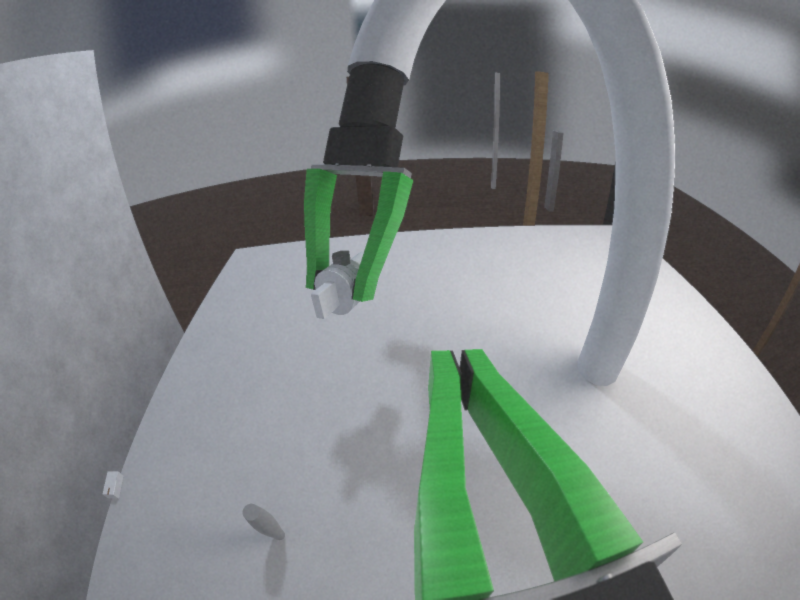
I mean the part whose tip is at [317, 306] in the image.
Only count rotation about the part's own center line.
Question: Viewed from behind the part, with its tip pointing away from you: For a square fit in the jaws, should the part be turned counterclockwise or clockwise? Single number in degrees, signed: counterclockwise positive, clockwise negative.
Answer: +7
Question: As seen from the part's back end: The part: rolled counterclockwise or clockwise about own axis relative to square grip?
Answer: clockwise
